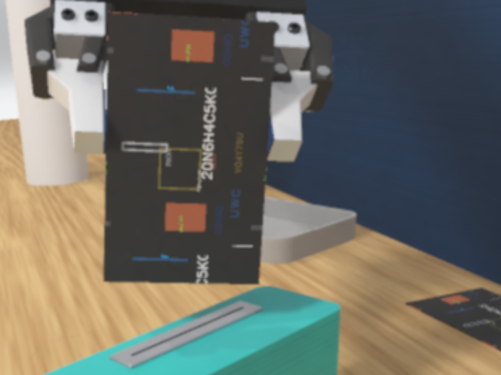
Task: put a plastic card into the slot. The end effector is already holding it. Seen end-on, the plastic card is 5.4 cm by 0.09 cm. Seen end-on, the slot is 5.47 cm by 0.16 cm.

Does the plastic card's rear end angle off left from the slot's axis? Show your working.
Tip at [182, 283]
50 mm back along its center line: [188, 133]
If it were straight, that would be at [174, 134]
The difference has a component of 13.6 px right
At about 3.1 px/mm, that's 13.6 / 3.1 = 4.4 mm
Its rear end leans asin(4.4 / 50) = 5° that way, so its tip points left
=> no
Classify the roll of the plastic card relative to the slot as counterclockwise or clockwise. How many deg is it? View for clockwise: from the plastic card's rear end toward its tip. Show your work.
Across its tip, its midline runs from [107, 282] to [254, 284]
Matched to the slot, that would run from [124, 289] to [231, 277]
So it's rolled about 36° clockwise
=> clockwise, 36°
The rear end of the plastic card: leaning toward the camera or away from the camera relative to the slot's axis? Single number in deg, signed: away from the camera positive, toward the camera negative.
11
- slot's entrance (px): [191, 329]
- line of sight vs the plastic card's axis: 81°
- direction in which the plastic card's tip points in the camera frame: [-0.03, 0.98, 0.19]
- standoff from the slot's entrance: 16.3 mm
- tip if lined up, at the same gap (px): [189, 285]
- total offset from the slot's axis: 3.7 mm
